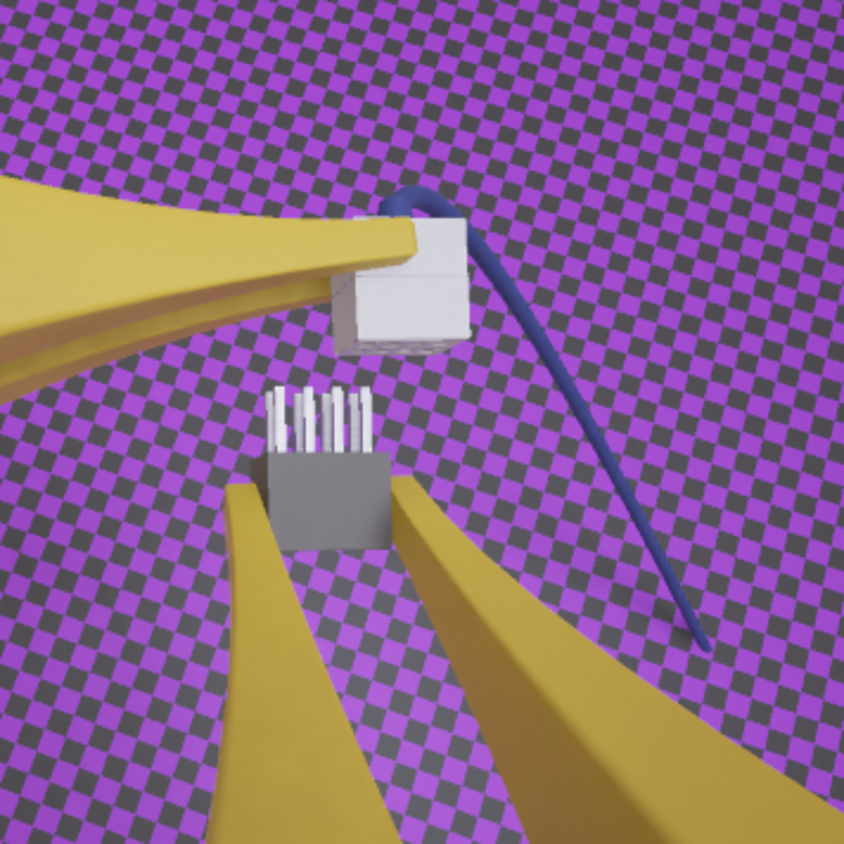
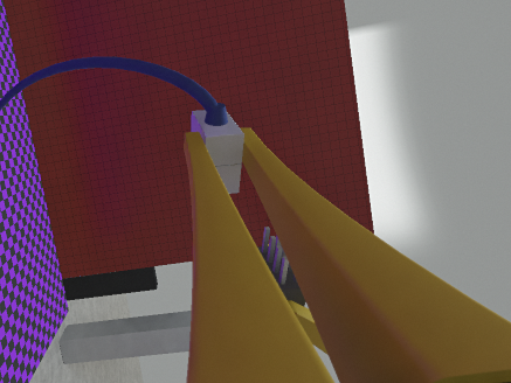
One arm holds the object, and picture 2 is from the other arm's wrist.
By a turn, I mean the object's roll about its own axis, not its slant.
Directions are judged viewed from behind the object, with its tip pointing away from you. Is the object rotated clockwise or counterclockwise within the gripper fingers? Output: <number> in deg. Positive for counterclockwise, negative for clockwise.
-5
